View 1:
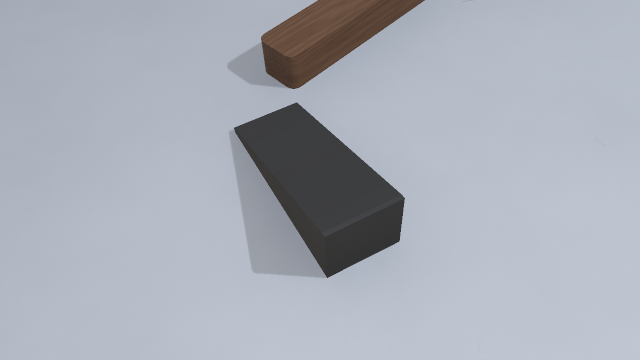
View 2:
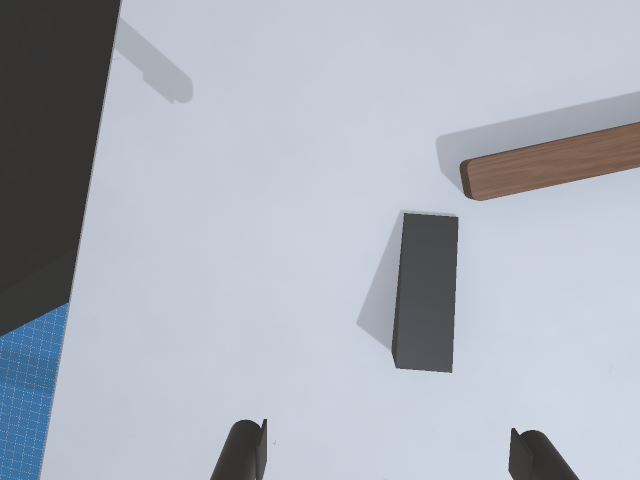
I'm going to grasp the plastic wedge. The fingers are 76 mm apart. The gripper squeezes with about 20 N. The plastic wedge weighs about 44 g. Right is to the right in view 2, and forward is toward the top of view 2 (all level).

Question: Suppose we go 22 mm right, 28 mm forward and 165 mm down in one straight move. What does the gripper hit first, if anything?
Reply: Nothing
